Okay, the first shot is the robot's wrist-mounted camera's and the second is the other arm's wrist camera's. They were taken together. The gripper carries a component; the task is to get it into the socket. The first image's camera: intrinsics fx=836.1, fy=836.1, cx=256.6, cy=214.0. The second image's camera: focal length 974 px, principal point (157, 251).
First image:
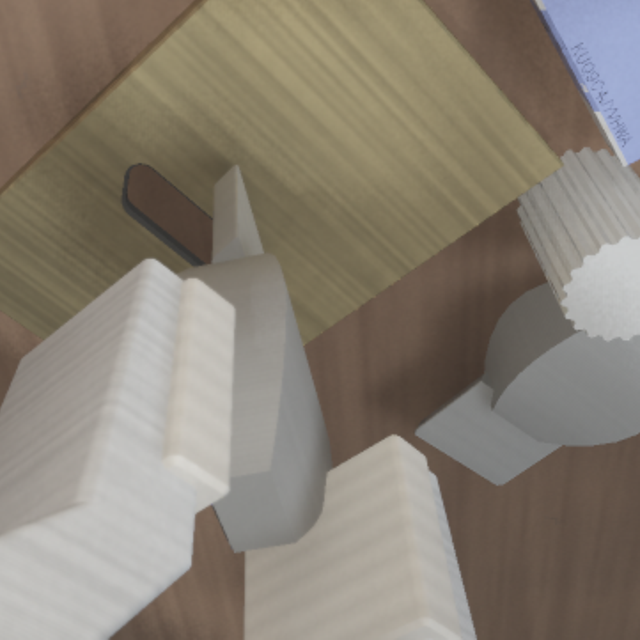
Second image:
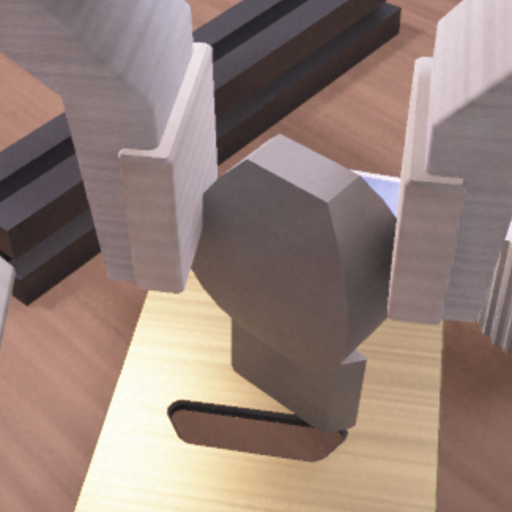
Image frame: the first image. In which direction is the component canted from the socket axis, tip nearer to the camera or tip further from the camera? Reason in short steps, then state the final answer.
If it were straight, the component would be seen about 35° from end-on
It's seen about 37° from end-on
Its rear end leans 37 - 35 = 2° further from the camera, so its tip points nearer to the camera
Final answer: Nearer
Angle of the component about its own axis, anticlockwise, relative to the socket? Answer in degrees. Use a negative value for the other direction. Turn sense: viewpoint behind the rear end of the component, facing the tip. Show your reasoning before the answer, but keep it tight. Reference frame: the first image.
Across its tip, its midline runs from (230, 234) to (257, 229)
Matched to the socket, that would run from (234, 239) to (253, 224)
So it's rolled about 30° clockwise
Final answer: -30
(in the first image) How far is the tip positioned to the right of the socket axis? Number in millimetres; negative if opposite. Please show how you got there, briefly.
Tip at (243, 231), socket at (193, 235)
Gap along the axis ≈ 1.7 mm
Pushed straight in, it lands at (243, 225)
Its miss has a component of 49.9 px to the right
Scale that way ≈ 6.92 px/mm
Offset = 49.9 / 6.92 = 7.2 mm
Final answer: 7.2
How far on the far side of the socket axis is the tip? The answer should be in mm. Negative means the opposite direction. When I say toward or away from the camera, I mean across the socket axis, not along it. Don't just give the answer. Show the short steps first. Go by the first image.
The first image: tip at (243, 231), socket at (193, 235)
The second image: tip at (284, 393), socket at (253, 430)
Let g be the gap along the axis, d the offset away from the first image's camera, and s the offset to the right in the first image
s ≈ 7.2 mm
In the first image it looks -1.2 mm out along the axis: 0.58 g + 0.82 d - 0.04 s = -1.2
In the second image it looks 5.5 mm out along the axis: 0.59 g - 0.69 d + 0.42 s = 5.5
Solving: g = 1.6 mm, d = -2.2 mm
Final answer: -2.2
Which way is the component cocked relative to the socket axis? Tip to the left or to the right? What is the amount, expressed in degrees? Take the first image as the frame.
2 deg left
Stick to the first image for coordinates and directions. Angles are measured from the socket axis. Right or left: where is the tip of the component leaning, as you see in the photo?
left
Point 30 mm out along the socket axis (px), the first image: (178, 384)
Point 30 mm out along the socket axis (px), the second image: (248, 293)
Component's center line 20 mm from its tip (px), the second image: (291, 307)
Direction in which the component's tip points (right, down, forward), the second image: [0.04, 0.71, 0.70]
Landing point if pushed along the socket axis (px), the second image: (284, 400)
